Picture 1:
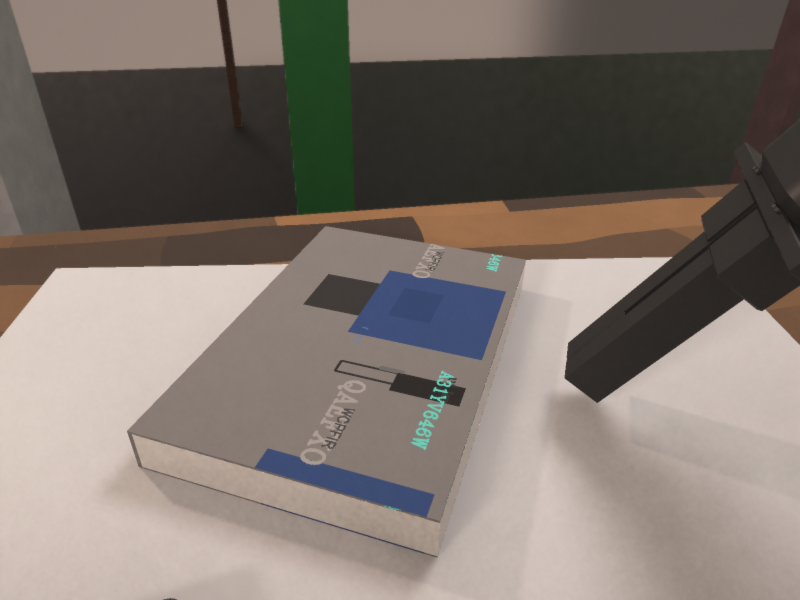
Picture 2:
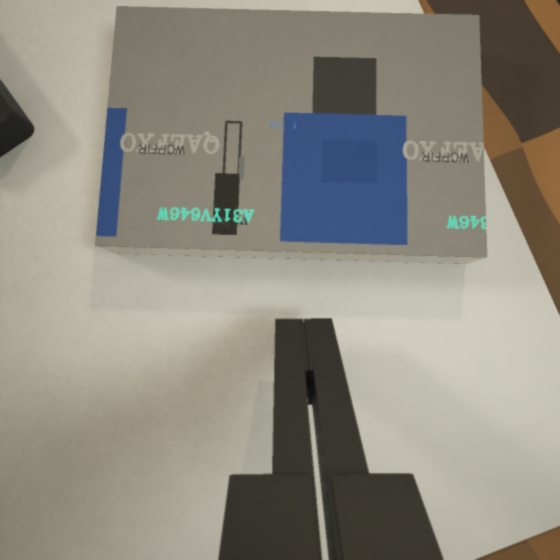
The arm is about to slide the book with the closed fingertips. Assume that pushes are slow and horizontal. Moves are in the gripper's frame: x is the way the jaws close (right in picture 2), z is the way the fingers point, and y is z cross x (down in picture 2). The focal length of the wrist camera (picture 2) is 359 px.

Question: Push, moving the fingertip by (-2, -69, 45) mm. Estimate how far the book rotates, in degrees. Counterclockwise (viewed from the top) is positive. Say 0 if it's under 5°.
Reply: 0

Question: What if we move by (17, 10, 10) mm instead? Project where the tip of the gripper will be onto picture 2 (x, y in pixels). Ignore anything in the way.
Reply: (335, 338)

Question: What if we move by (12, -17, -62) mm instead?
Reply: (359, 412)
